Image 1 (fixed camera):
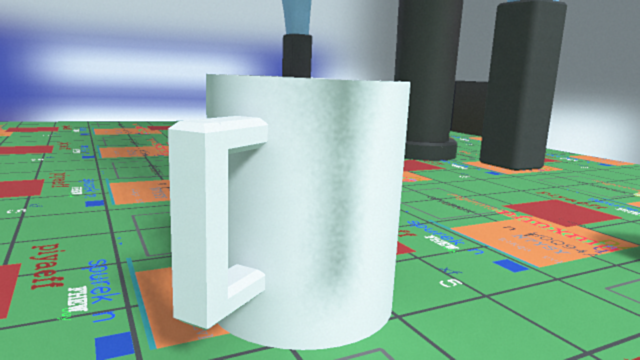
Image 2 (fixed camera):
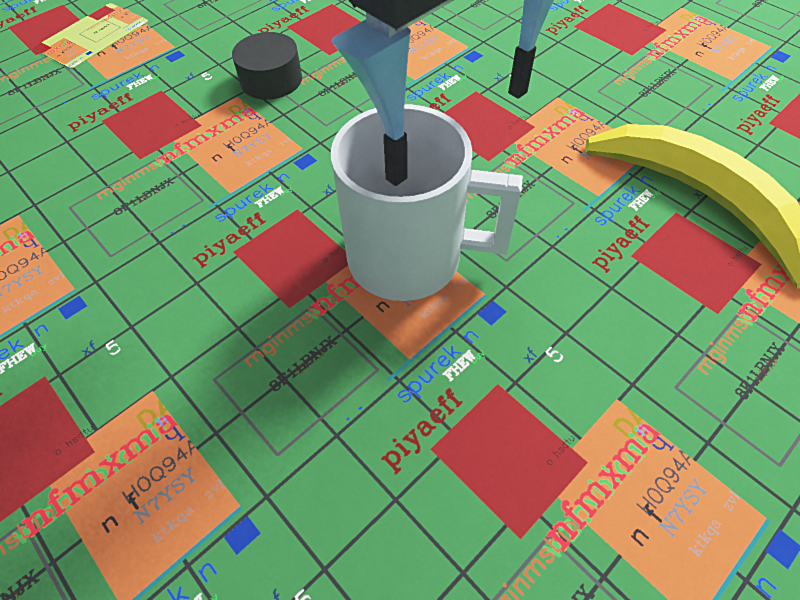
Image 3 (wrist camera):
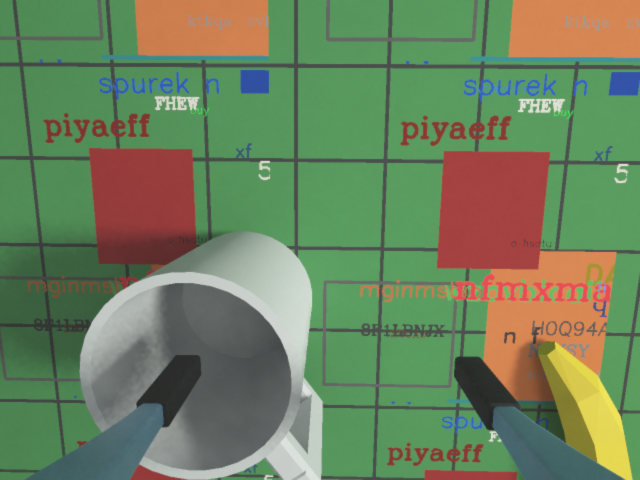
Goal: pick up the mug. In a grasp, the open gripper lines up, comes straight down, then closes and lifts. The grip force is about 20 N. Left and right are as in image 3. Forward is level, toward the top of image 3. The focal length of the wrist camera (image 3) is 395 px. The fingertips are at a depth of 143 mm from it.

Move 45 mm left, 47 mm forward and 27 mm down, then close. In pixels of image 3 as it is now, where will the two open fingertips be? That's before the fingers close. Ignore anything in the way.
(107, 226) and (328, 226)

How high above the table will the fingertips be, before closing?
46 mm

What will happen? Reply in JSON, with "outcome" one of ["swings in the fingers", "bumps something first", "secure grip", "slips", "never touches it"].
{"outcome": "never touches it"}

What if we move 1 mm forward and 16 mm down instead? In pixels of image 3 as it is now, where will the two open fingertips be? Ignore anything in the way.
(213, 344) and (441, 345)

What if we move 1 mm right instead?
(203, 364) and (455, 366)

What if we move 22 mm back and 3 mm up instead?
(201, 426) and (453, 428)
